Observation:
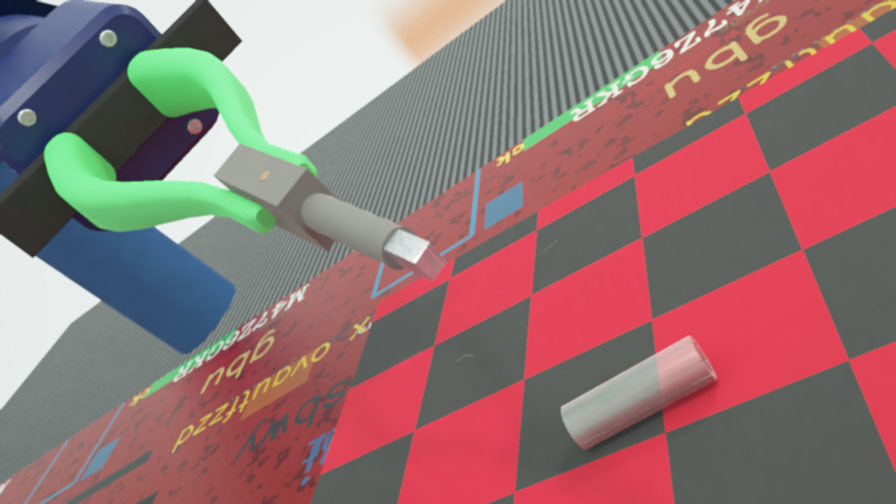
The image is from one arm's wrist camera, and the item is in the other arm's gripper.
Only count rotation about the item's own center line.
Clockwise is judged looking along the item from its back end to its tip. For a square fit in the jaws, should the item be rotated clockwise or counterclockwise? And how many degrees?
3° counterclockwise
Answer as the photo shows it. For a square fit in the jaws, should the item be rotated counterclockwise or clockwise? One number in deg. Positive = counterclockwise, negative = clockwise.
-3
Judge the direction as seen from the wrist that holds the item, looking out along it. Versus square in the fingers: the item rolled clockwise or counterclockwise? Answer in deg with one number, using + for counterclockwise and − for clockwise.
-3
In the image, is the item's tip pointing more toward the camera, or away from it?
toward
